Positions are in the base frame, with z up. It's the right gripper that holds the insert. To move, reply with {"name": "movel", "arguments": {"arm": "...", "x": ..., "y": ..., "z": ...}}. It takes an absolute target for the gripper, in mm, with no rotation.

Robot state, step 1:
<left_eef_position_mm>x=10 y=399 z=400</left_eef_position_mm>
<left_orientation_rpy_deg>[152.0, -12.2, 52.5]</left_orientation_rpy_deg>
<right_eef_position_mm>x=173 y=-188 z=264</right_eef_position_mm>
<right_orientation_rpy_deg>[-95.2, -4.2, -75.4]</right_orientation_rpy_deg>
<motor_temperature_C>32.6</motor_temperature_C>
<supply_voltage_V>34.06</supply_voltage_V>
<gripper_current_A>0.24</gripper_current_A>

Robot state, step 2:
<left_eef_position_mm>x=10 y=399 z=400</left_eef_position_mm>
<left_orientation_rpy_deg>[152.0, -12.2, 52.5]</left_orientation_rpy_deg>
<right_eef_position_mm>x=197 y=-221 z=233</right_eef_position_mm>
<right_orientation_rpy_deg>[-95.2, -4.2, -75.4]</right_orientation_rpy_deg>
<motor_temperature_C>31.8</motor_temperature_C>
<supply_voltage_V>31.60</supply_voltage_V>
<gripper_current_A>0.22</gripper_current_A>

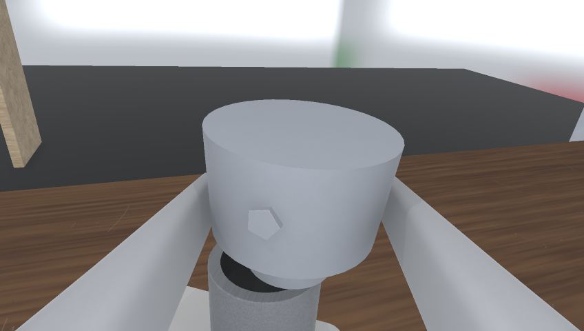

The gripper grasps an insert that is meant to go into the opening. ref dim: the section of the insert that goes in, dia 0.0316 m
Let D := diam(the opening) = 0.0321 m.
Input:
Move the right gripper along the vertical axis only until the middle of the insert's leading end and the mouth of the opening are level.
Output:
{"name": "movel", "arguments": {"arm": "right", "x": 197, "y": -221, "z": 231}}
